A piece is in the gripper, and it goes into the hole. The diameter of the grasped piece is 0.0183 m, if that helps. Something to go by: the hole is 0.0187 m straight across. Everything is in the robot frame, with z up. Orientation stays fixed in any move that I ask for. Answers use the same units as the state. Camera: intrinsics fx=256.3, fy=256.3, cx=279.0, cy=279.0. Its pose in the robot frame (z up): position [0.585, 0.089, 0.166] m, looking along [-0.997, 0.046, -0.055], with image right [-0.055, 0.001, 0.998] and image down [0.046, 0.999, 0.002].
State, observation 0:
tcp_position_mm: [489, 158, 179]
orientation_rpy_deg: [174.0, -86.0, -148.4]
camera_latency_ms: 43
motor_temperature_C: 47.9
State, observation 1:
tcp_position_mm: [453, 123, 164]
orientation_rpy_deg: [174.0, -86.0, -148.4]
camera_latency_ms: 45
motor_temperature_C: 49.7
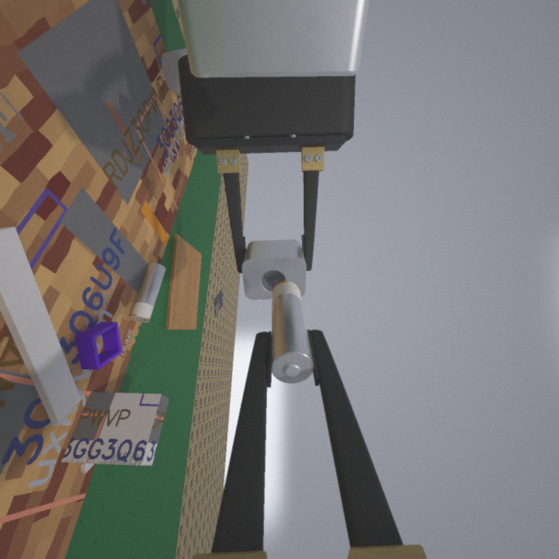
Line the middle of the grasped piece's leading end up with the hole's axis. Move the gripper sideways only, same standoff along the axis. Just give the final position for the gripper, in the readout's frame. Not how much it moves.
[451, 130, 156]
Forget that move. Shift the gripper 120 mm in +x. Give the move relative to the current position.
[120, 0, 0]
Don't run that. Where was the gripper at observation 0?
[489, 158, 179]
